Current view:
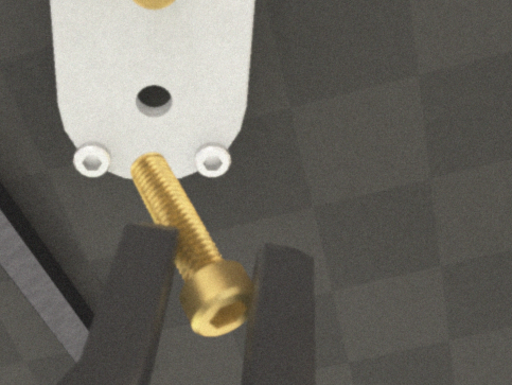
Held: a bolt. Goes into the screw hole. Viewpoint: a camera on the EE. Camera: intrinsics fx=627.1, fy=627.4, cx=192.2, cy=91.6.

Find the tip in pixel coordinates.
(147, 165)
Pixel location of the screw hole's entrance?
(154, 101)
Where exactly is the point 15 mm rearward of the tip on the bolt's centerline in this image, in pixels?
(194, 252)
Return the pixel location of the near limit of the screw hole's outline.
(154, 84)
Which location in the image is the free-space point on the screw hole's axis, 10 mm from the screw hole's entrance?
(153, 131)
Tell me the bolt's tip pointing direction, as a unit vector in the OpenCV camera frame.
[-0.41, -0.57, 0.71]
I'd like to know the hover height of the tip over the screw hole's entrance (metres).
0.0257
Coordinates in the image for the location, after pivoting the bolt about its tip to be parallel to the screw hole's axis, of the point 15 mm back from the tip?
(144, 242)
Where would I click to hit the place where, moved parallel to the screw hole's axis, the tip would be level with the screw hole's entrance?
(150, 78)
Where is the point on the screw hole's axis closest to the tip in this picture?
(151, 192)
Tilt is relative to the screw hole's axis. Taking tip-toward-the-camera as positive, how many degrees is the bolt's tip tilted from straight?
10.3 degrees
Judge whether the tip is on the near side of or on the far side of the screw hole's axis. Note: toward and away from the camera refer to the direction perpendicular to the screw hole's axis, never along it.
near side
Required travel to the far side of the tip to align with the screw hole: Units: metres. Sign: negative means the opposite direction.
0.0042
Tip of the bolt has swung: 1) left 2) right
1
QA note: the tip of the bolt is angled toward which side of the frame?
Left
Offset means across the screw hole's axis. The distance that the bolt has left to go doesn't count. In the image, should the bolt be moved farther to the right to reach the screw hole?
Yes
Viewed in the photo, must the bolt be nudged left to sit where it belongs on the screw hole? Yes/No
No
